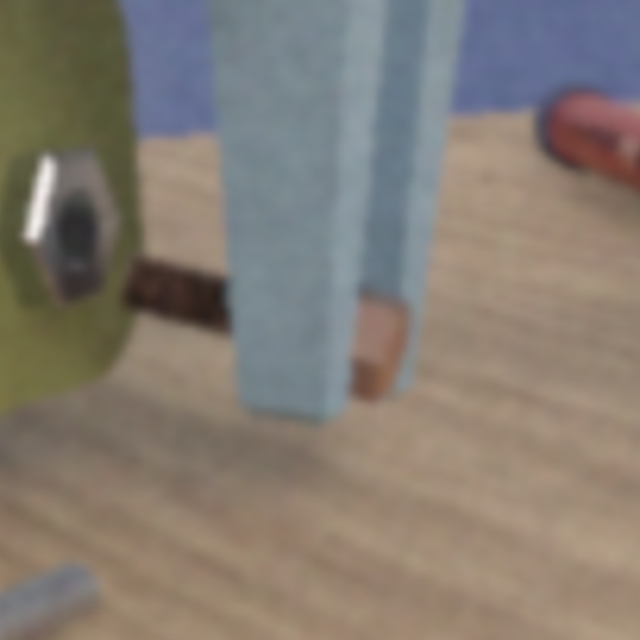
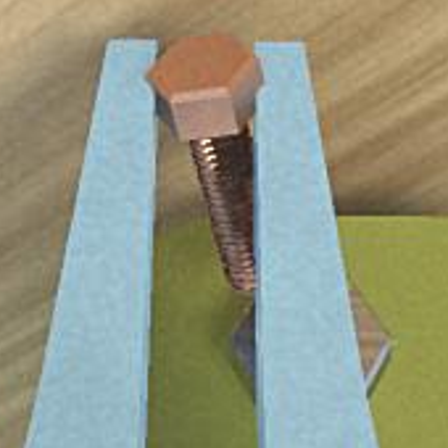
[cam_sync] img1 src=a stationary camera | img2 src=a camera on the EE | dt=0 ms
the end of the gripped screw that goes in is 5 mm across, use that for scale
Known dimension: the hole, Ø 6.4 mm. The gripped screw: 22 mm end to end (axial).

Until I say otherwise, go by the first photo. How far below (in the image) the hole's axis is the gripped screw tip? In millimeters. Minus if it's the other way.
4

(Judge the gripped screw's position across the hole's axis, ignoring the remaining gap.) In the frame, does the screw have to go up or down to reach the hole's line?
It has to go up in the frame.

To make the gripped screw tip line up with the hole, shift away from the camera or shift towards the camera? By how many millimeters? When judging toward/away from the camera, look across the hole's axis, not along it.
5 mm towards

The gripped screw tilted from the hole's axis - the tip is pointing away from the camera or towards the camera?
towards

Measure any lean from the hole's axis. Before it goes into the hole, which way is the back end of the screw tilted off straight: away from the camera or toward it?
The back end is tilted 15° away from the camera.

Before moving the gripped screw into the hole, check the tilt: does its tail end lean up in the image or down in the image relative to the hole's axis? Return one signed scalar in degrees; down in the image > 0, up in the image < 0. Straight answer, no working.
13

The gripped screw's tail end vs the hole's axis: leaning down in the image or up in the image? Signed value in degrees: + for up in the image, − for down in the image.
-13
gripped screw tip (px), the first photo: [130, 279]
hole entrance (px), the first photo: [78, 228]
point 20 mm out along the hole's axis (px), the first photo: [305, 235]
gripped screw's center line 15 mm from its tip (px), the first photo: [310, 329]
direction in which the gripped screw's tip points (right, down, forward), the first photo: [-0.96, -0.27, 0.05]
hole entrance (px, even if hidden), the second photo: [310, 337]
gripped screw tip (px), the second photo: [255, 274]
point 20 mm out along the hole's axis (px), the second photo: [324, 202]
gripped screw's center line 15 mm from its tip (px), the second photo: [219, 134]
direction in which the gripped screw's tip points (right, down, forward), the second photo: [0.20, 0.86, 0.47]
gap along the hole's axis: 2 mm
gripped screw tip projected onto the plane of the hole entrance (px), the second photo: [254, 285]
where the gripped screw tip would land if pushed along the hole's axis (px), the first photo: [111, 279]
